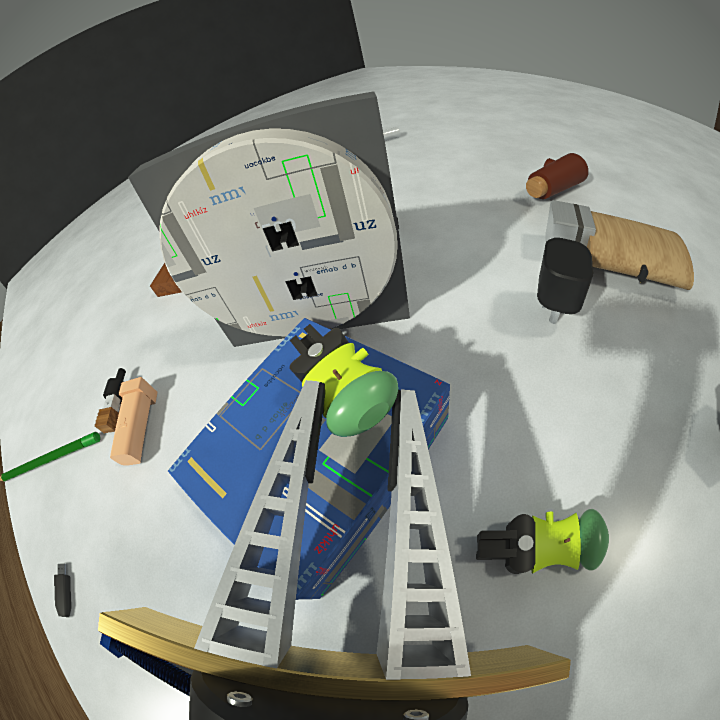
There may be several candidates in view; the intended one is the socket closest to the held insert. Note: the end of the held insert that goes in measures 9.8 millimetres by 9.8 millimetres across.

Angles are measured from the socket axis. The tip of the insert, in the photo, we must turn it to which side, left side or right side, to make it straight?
right

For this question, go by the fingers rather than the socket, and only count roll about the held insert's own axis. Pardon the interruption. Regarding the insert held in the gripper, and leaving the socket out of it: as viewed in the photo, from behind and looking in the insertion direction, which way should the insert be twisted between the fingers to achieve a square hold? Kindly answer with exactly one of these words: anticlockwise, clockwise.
clockwise

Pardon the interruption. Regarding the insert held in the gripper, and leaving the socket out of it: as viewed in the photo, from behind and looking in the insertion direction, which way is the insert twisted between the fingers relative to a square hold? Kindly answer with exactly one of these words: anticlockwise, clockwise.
anticlockwise

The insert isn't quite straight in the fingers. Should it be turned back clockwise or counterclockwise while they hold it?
It should be turned back clockwise, 35.0 degrees.

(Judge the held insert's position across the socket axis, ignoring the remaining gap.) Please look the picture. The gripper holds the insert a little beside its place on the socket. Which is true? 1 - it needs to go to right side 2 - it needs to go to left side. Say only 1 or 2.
2

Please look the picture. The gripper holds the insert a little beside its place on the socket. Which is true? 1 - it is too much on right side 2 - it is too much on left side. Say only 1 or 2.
1

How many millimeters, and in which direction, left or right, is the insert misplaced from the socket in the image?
3.8 mm, right

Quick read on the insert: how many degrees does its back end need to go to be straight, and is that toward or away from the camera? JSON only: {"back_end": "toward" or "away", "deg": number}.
{"back_end": "away", "deg": 25.9}

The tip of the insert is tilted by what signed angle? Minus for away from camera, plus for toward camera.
-25.9°

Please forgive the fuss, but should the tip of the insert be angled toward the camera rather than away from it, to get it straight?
Yes

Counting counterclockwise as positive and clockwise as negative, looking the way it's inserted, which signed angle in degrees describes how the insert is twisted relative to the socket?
13.0°

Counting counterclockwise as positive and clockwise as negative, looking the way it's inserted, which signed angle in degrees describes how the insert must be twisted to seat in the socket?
-13.0°

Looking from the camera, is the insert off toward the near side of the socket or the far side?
Near side

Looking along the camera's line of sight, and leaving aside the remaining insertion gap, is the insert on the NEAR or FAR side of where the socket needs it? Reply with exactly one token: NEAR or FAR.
NEAR
